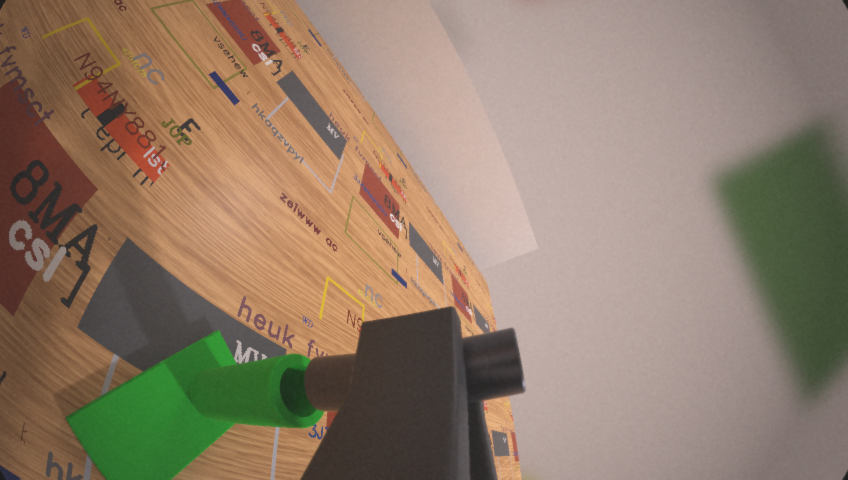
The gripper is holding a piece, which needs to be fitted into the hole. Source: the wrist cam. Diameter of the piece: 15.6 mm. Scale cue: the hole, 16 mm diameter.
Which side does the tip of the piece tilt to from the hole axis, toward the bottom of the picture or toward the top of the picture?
Up
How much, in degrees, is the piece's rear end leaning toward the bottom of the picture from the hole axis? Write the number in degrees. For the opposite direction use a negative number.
5
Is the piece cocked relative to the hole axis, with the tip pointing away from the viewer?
No
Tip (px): (321, 383)
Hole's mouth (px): (301, 390)
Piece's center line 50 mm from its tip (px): (511, 361)
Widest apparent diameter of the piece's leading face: 55 px
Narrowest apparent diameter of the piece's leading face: 32 px
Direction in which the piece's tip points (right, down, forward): [-0.95, 0.24, 0.21]
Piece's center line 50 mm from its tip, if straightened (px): (503, 345)
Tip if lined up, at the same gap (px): (320, 388)
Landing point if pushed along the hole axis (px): (302, 386)
